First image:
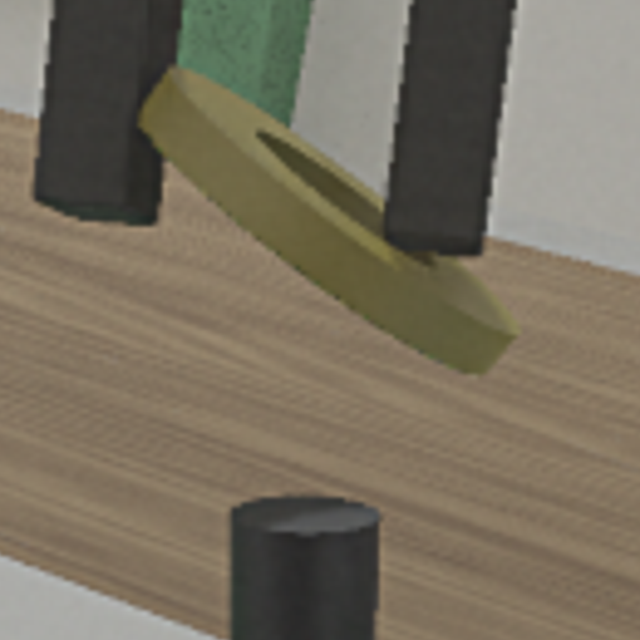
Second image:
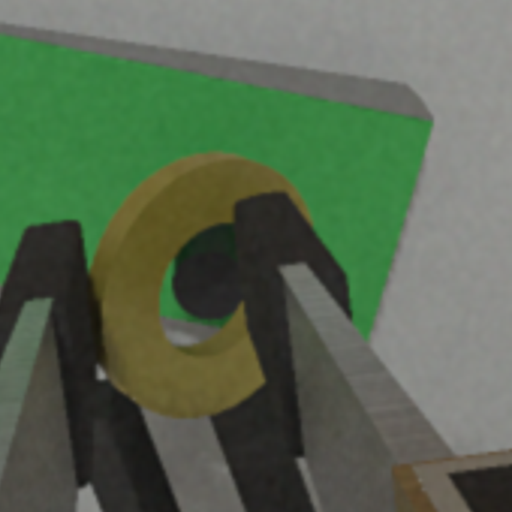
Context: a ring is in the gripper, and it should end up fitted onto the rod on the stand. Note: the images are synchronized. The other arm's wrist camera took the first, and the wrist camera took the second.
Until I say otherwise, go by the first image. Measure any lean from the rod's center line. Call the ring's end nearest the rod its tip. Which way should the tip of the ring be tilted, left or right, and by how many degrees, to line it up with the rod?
Right, 36 degrees
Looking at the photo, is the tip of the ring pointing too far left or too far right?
It's pointing too far left.
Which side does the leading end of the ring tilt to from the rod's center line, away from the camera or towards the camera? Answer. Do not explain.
Away
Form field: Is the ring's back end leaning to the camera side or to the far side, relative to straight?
The back end leans 2° to the camera side.
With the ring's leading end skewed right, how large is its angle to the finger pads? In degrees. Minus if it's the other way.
-31
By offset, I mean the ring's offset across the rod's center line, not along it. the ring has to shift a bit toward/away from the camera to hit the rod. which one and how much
toward, 12.2 mm
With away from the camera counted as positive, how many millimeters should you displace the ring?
-12.2 mm
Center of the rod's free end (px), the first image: (304, 513)
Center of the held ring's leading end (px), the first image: (313, 242)
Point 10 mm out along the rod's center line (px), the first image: (306, 392)
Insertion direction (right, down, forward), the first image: [0.02, 0.96, 0.29]
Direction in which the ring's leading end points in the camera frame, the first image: [-0.57, 0.75, 0.34]
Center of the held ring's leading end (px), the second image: (197, 279)
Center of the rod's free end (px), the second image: (210, 286)
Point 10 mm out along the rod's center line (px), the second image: (211, 318)
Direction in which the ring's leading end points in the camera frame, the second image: [-0.56, -0.17, 0.81]
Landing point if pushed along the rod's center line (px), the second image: (196, 217)
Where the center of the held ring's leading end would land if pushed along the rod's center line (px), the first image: (308, 478)
